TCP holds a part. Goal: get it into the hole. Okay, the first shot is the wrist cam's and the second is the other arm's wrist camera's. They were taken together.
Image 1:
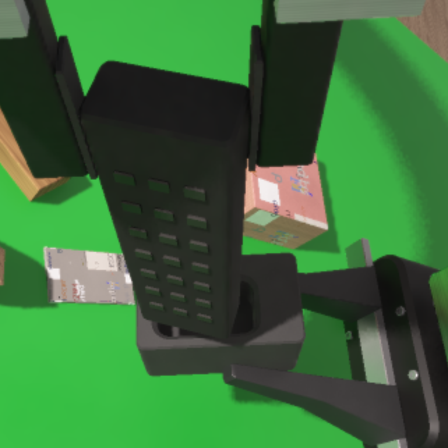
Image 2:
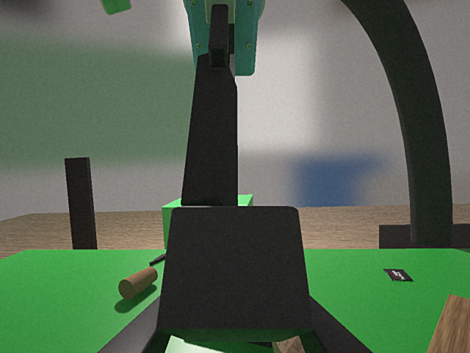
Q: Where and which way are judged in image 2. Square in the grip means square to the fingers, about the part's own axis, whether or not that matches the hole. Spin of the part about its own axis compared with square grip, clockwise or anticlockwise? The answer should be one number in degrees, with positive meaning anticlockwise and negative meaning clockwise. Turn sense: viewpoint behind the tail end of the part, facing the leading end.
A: -18
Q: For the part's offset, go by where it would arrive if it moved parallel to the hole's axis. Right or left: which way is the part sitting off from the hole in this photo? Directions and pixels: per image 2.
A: left
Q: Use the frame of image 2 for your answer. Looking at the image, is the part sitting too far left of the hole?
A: Yes
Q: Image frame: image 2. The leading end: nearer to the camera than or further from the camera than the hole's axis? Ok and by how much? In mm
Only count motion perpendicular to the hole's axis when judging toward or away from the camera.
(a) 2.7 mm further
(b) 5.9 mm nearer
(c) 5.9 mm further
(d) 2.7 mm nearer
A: c
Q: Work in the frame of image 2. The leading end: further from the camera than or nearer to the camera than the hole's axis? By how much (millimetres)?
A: 5.9 mm further
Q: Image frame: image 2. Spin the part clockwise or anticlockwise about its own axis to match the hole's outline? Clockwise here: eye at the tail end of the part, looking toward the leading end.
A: Anticlockwise
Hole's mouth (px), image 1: [205, 306]
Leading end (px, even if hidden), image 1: [190, 308]
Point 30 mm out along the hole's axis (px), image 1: [203, 271]
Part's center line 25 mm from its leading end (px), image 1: [187, 278]
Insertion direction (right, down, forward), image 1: [0.04, 0.44, 0.90]
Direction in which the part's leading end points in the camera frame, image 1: [0.04, 0.44, 0.90]
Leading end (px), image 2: [211, 217]
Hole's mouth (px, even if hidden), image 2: [227, 246]
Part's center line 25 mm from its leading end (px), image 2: [213, 173]
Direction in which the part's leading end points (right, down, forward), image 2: [0.00, 0.84, -0.54]
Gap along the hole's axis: 16.0 mm
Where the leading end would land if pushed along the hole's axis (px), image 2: [209, 250]
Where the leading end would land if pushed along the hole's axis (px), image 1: [192, 325]
